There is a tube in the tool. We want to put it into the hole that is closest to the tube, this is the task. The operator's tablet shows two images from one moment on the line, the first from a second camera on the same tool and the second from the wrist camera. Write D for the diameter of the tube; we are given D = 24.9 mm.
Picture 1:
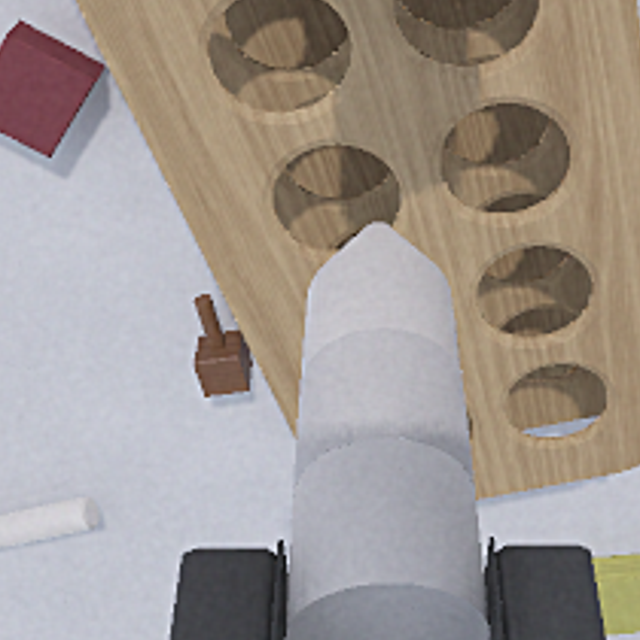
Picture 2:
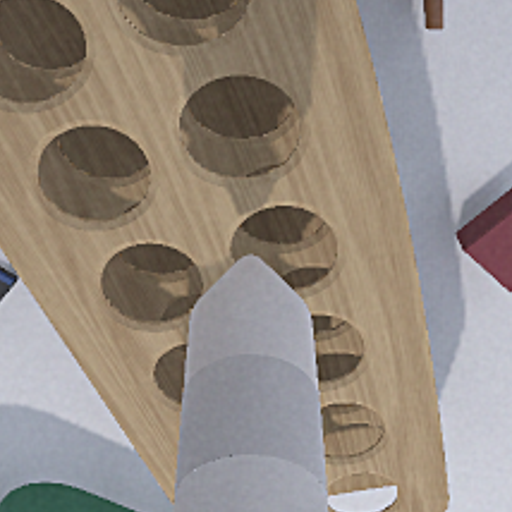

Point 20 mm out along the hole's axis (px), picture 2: (287, 302)
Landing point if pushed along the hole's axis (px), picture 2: (250, 245)
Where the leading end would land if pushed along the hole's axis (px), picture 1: (377, 212)
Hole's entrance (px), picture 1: (336, 203)
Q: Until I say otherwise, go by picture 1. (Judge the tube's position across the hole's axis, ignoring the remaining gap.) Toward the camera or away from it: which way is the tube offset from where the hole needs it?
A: Away
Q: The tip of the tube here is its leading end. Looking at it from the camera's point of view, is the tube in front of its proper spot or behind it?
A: behind
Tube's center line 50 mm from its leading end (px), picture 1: (382, 413)
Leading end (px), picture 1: (377, 236)
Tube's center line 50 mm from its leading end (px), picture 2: (250, 424)
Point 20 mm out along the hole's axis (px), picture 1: (334, 258)
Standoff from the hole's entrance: 9 mm
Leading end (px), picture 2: (250, 266)
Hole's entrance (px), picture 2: (284, 253)
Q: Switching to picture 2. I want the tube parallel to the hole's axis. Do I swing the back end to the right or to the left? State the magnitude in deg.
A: 0 degrees
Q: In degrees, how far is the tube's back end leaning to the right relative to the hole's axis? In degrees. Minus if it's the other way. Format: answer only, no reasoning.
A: 0
